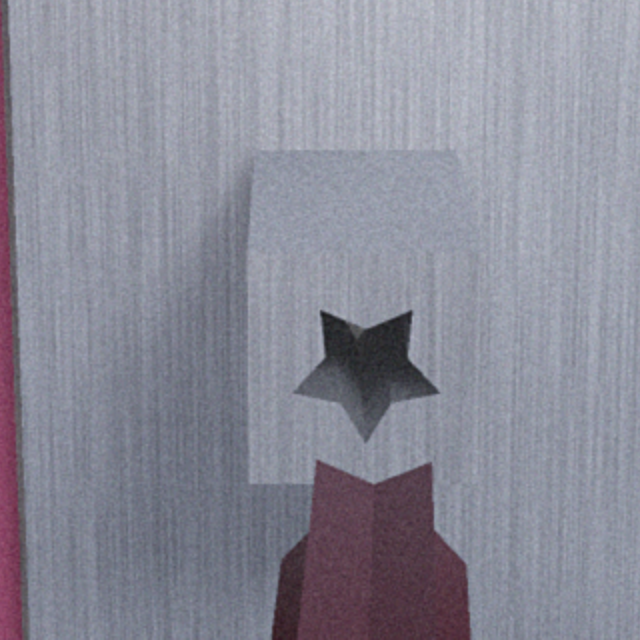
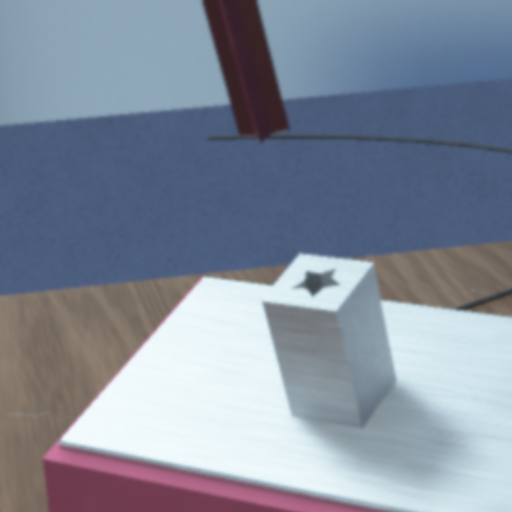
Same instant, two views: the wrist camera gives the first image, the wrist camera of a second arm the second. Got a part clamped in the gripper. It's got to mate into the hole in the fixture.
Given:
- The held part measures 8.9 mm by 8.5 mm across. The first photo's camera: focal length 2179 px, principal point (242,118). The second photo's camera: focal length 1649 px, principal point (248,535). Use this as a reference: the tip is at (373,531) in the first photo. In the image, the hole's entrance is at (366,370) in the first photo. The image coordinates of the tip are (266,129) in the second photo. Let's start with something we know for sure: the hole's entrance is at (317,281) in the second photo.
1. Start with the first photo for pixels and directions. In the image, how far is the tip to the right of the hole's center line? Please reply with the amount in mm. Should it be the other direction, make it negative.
0
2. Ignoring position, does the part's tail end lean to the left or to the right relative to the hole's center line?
Left
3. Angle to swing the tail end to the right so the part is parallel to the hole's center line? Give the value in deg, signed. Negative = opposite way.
3
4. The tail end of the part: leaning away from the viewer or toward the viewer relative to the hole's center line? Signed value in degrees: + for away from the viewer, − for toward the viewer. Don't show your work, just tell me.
0
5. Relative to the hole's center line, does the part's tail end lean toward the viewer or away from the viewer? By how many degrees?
0 degrees
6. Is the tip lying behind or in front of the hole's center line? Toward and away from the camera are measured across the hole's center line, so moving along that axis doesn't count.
In front
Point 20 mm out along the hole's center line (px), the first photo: (377,498)
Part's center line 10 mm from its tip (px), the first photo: (370,626)
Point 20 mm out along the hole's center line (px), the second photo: (294,183)
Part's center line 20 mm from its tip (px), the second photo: (237,19)
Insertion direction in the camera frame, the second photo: [0.22, 0.73, 0.65]
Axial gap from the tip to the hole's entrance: 30 mm
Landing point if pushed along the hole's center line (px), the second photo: (302,281)
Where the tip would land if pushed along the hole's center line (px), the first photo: (356,328)
